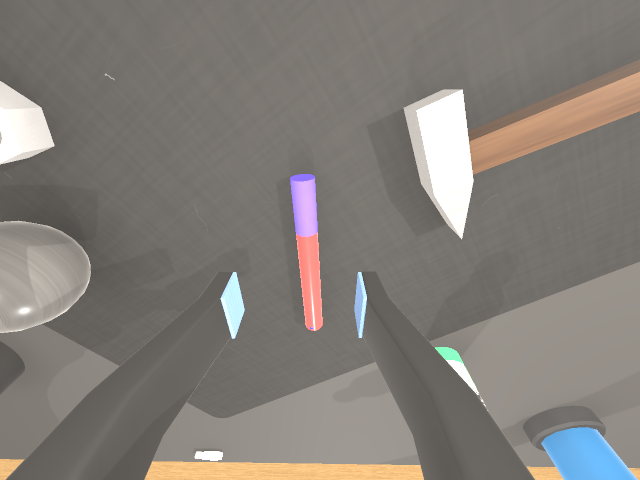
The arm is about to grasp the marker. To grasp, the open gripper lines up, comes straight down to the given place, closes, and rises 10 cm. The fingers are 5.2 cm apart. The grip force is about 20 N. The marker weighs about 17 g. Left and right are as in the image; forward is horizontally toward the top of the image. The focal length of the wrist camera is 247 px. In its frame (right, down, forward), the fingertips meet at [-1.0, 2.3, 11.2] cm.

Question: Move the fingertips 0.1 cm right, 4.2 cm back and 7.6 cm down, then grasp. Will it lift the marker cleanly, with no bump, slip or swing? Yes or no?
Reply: Yes

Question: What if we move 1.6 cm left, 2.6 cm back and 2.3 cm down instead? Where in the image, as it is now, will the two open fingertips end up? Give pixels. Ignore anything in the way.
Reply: [232, 298] and [320, 297]
